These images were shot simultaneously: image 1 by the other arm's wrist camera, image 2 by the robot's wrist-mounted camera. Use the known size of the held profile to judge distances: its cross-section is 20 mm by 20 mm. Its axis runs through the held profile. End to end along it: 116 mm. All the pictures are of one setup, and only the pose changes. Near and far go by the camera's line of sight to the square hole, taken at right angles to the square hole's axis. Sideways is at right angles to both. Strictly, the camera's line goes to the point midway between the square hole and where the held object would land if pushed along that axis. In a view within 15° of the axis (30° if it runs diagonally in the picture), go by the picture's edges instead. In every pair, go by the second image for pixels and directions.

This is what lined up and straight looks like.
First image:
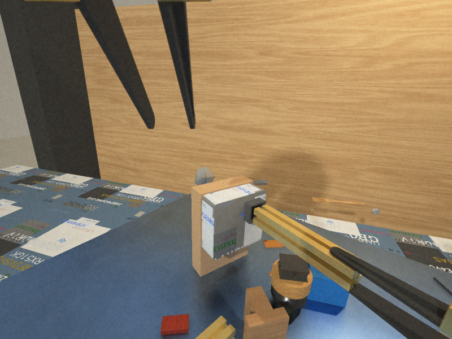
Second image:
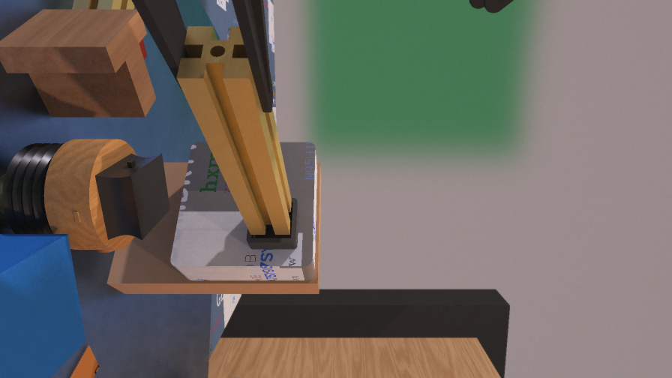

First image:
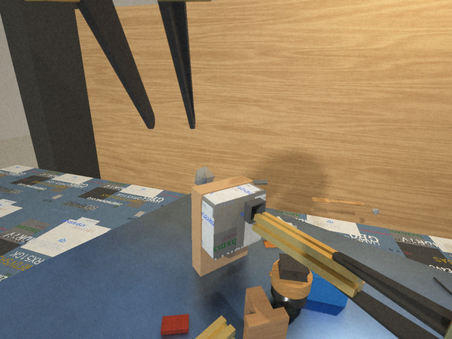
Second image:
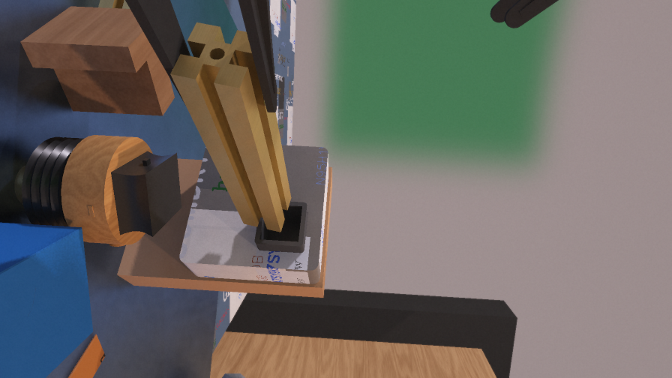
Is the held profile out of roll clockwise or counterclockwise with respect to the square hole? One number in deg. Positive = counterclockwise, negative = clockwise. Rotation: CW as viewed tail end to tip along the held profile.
-9

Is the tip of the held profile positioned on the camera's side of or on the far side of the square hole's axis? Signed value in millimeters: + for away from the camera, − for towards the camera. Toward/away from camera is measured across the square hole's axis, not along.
5.7
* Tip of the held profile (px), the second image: (267, 210)
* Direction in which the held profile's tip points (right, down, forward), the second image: [-0.02, 0.43, 0.90]
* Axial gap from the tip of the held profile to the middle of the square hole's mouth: 7.1 mm
